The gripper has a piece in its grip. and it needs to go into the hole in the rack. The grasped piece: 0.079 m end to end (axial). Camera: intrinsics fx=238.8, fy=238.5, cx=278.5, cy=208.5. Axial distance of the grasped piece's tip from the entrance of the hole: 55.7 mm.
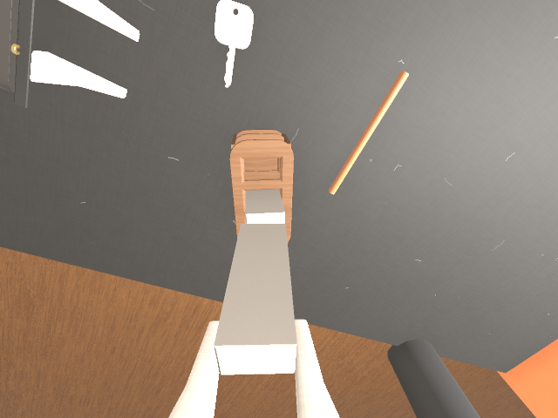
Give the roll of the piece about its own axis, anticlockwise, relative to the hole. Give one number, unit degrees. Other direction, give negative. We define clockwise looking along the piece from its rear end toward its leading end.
0
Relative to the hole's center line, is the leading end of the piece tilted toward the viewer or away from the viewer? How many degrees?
away, 1°
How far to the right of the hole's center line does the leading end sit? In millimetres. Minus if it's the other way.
-4
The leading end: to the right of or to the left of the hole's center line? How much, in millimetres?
left, 4 mm
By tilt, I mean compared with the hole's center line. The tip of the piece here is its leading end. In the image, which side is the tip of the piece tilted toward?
Right
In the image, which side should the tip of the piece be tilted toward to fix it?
Left
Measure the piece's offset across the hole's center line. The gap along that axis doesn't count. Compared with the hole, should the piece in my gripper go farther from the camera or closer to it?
It should go closer to the camera.
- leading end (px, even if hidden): [263, 234]
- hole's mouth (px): [262, 170]
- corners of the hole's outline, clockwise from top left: [242, 159], [280, 158], [280, 180], [244, 181]
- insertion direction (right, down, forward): [-0.11, -0.48, 0.87]
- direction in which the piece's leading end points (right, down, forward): [-0.02, -0.48, 0.88]
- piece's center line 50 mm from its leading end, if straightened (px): [269, 295]
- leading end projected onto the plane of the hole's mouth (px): [260, 197]
